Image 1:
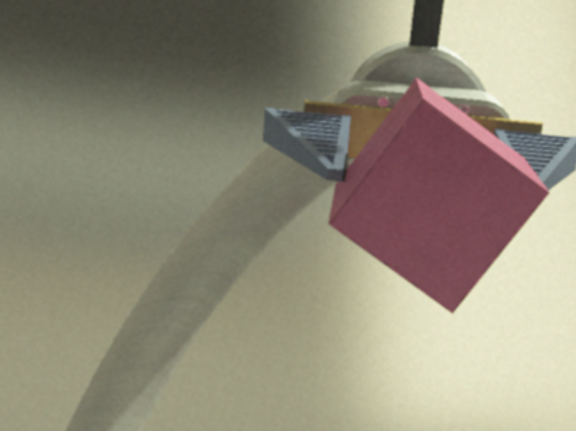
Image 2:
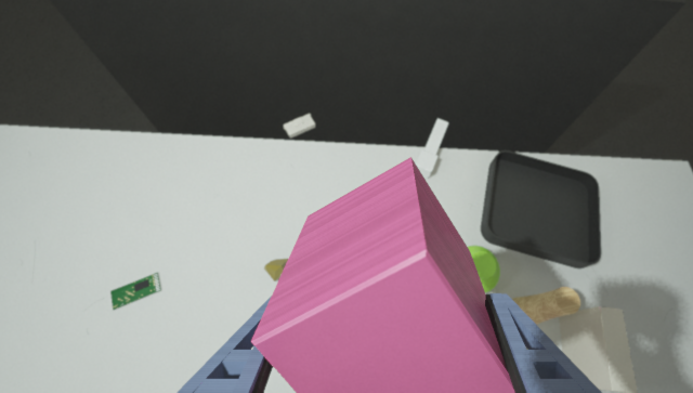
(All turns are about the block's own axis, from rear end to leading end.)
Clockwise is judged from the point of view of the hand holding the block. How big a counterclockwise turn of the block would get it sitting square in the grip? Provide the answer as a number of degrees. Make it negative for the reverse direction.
-31.3
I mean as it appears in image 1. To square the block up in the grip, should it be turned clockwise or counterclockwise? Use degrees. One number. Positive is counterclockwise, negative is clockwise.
+31.3
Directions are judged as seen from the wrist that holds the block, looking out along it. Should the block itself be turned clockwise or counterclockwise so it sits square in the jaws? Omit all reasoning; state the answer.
Clockwise
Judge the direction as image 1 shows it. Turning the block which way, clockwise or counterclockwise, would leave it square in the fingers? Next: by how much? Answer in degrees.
Counterclockwise, 31.3°
